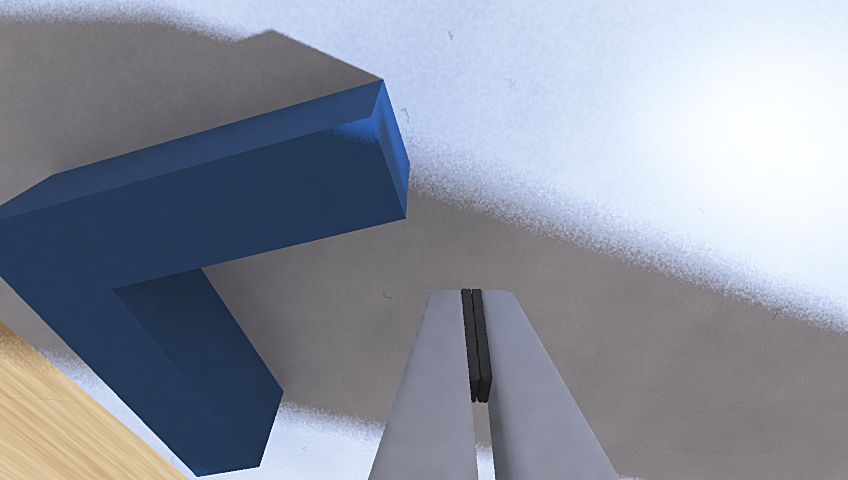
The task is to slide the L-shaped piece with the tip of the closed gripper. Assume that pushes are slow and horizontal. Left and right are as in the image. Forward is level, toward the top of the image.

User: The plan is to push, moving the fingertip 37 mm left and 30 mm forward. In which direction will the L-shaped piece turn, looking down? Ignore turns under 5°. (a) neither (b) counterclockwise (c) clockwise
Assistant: b
